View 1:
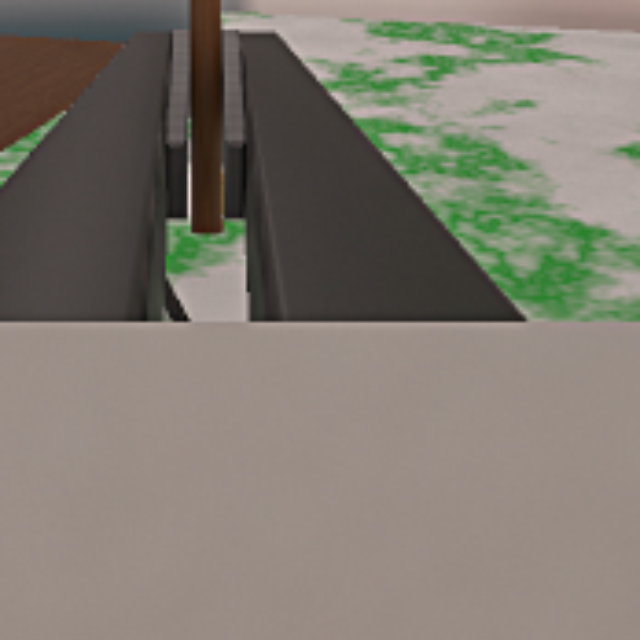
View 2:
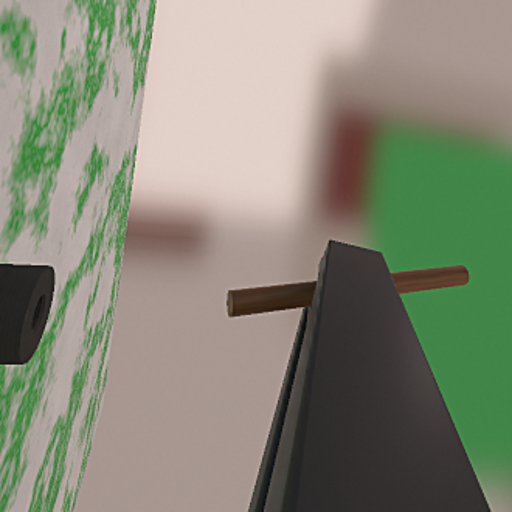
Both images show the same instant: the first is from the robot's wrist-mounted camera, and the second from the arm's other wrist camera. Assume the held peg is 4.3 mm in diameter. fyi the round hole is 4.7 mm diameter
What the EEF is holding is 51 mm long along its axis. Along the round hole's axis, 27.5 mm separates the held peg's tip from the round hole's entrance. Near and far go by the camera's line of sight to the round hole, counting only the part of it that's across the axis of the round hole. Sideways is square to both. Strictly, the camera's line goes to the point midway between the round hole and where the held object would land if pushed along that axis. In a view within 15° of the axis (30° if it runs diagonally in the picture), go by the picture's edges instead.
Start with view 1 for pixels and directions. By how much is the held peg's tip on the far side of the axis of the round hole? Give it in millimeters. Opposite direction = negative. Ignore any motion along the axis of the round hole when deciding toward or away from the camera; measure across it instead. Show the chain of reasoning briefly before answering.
View 1: tip at (207, 231), round hole at (234, 419)
View 2: tip at (229, 303), round hole at (38, 312)
Let g be the gap along the axis, d the offset away from view 1's camera, and s the offset to the right in view 1
s ≈ -3.7 mm
In view 1 it looks 23.0 mm out along the axis: 0.85 g + 0.53 d + 0.01 s = 23.0
In view 2 it looks -1.8 mm across the axis (down is positive): -0.79 d + 0.62 s = -1.8
Solving: g = 27.5 mm, d = -0.6 mm
So: -0.6
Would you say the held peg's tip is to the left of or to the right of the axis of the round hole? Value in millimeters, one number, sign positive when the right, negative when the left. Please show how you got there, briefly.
Tip at (207, 231), round hole at (234, 419)
Gap along the axis ≈ 27.5 mm
Pushed straight in, it lands at (207, 421)
Its miss has a component of 27.1 px to the left
Scale that way ≈ 7.24 px/mm
Offset = 27.1 / 7.24 = 3.7 mm
So: -3.7
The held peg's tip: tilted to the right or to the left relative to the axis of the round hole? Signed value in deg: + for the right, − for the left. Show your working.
Tip at (207, 231)
20 mm back along its center line: (206, 80)
If it were straight, that would be at (207, 84)
The difference has a component of 1.8 px to the left
At about 7.61 px/mm, that's 1.8 / 7.61 = 0.2 mm
Its back end leans asin(0.2 / 20) = 1° that way, so its tip points to the right
So: +1
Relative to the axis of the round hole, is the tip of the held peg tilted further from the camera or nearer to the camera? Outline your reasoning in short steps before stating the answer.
If it were straight, the held peg would be seen about 68° from end-on
It's seen about 77° from end-on
Its back end leans 77 - 68 = 9° further from the camera, so its tip points nearer to the camera
So: Nearer
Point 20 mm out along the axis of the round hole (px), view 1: (235, 282)
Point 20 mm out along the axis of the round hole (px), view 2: (179, 314)
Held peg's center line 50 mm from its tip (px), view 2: (457, 275)
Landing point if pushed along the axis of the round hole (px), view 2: (36, 299)
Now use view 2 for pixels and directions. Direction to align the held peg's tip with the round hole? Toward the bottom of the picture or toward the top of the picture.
Down
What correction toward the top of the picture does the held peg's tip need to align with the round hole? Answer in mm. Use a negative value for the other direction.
-1.8
